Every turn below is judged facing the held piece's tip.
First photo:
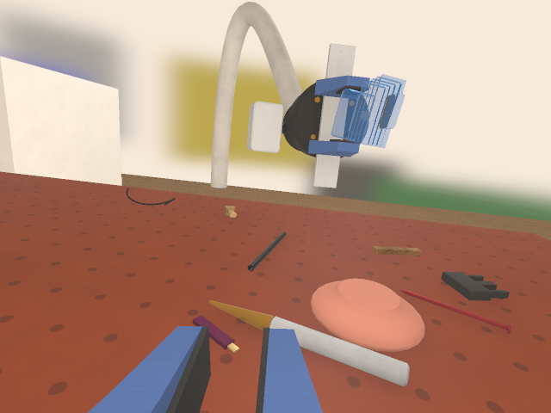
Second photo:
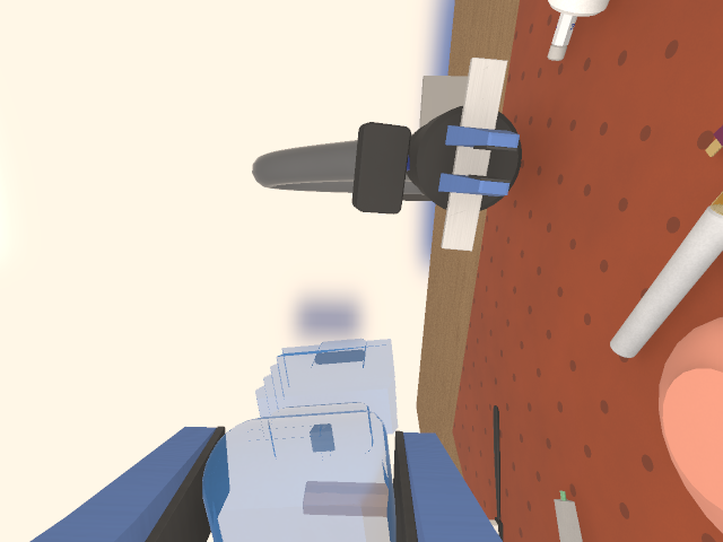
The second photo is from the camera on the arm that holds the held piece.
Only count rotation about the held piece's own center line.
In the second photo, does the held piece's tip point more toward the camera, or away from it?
away

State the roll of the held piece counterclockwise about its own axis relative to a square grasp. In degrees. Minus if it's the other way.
-8

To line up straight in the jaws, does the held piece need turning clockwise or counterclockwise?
counterclockwise
